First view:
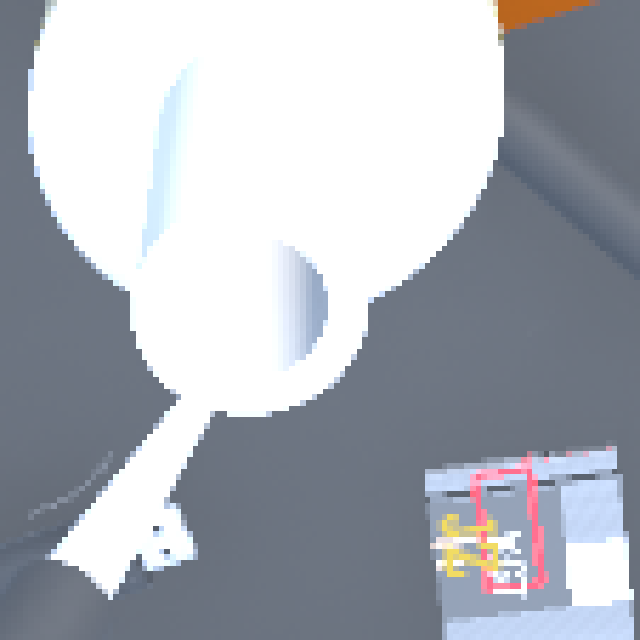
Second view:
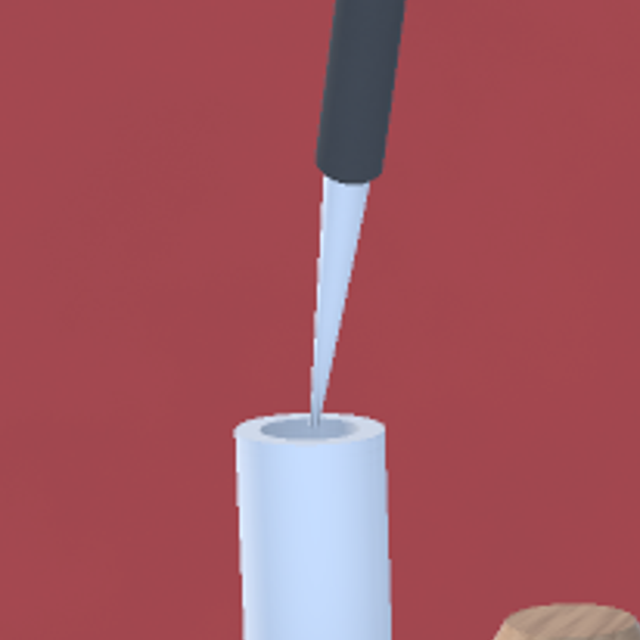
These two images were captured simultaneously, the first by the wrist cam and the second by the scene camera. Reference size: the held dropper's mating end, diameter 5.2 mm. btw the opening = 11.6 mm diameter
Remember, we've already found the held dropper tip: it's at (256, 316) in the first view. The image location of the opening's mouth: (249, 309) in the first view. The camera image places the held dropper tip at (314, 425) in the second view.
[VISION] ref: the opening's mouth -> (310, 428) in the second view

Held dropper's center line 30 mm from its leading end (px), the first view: (94, 556)
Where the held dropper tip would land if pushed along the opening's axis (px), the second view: (314, 427)

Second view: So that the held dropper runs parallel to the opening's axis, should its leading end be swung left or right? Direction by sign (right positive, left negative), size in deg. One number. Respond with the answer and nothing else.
8

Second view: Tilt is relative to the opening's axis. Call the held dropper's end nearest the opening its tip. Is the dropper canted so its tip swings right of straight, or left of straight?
Left
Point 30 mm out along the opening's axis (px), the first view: (236, 500)
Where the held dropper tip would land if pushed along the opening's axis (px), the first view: (256, 314)

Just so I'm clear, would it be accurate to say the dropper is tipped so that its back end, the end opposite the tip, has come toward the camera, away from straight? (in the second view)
Yes

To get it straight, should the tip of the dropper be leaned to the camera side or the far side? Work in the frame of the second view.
Lean it 20° to the camera side.
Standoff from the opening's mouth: 0 mm
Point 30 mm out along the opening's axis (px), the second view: (300, 177)
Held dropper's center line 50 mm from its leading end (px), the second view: (363, 52)

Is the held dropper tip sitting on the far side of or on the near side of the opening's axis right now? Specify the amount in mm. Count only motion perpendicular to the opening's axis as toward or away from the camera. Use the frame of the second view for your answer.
Far side, 1 mm

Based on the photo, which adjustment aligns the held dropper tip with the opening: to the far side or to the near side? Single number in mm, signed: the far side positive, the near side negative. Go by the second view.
-1
